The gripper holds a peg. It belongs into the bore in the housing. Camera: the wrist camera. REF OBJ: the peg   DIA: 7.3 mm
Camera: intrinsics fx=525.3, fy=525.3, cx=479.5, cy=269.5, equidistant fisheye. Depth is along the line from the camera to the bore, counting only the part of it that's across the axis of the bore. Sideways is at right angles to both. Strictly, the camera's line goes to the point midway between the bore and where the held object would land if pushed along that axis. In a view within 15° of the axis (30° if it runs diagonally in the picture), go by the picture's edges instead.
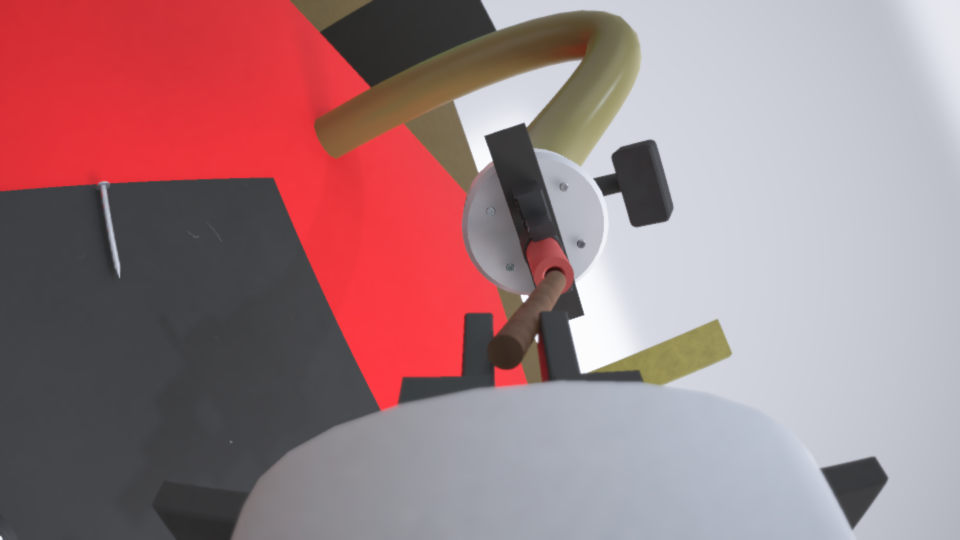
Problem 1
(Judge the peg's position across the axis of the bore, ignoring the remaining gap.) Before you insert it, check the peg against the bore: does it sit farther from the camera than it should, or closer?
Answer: Closer
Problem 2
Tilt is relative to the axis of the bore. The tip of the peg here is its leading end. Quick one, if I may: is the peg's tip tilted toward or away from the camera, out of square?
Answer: Away
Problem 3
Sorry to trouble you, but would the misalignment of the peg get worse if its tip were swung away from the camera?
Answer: Yes
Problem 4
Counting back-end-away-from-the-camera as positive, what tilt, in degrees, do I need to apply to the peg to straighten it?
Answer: 12 degrees
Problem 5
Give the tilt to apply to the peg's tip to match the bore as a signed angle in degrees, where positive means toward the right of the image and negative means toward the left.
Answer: -11°
